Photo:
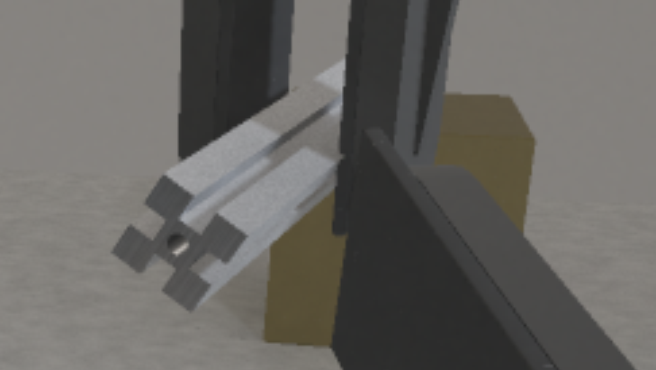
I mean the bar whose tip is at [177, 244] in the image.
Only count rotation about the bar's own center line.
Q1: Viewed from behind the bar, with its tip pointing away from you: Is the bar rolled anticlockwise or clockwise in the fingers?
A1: Anticlockwise
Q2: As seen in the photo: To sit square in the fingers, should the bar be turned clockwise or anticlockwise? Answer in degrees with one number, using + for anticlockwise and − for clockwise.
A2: +31
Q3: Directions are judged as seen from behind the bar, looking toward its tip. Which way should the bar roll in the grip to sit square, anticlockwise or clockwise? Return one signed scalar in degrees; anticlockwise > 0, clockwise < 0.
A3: -31
